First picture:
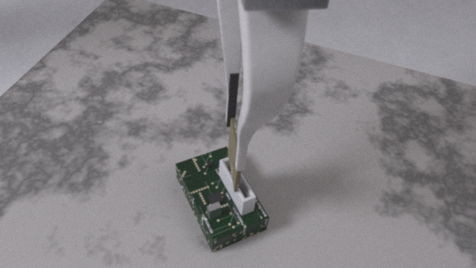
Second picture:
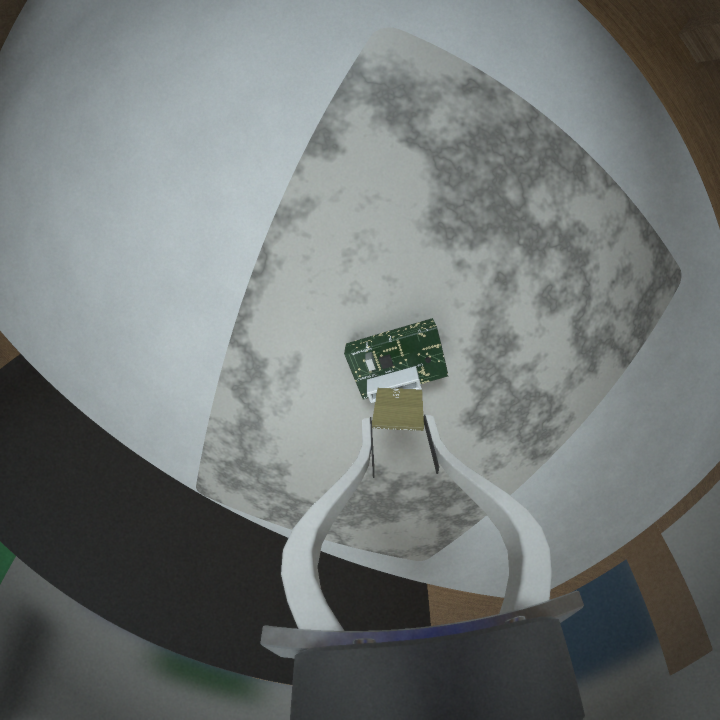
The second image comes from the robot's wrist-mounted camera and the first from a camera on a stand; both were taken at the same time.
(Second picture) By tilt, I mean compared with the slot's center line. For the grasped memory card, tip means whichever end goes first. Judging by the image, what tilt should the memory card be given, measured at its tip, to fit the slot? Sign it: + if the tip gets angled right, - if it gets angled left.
-6°

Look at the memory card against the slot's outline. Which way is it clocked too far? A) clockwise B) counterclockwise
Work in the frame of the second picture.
A

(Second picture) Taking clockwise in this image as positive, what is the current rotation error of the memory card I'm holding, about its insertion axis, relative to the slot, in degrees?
+17°

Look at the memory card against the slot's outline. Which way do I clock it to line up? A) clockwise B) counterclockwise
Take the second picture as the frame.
B

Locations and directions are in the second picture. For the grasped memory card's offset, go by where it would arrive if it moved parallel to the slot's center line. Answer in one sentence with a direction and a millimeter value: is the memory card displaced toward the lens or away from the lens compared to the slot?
It is displaced 1.8 mm toward the lens.

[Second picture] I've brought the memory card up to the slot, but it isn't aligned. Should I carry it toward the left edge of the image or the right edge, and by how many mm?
The left edge, 3.1 mm

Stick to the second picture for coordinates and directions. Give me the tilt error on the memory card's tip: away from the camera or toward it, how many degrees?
Away from the camera, 2°

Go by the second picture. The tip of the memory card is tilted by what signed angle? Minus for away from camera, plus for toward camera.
-2°
